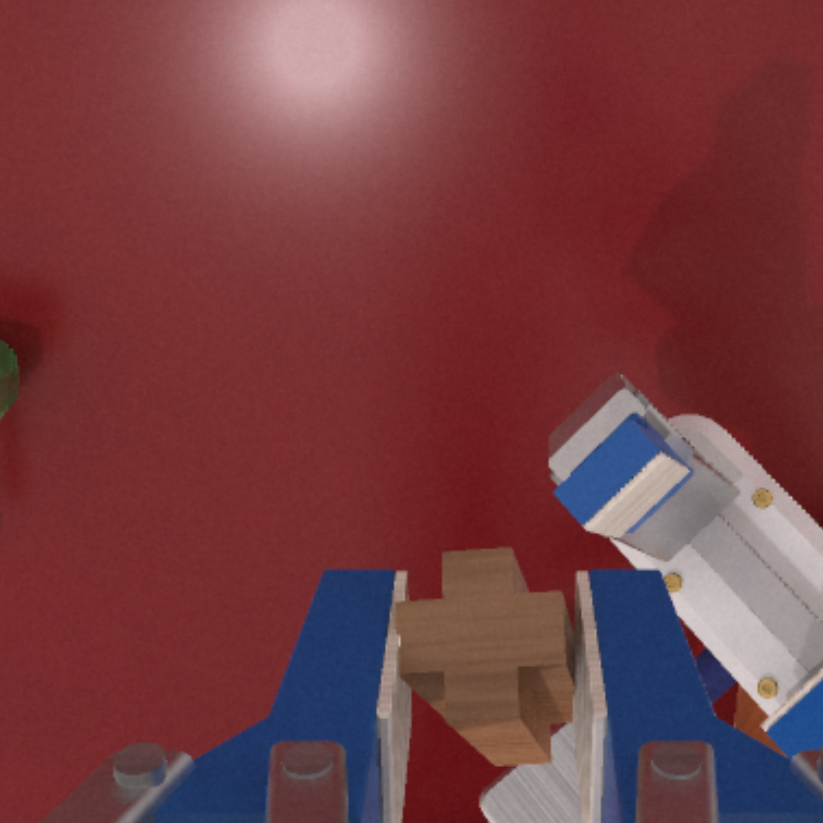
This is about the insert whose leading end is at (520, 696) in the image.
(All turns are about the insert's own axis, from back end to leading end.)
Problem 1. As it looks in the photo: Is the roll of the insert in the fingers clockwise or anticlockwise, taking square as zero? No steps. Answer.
anticlockwise
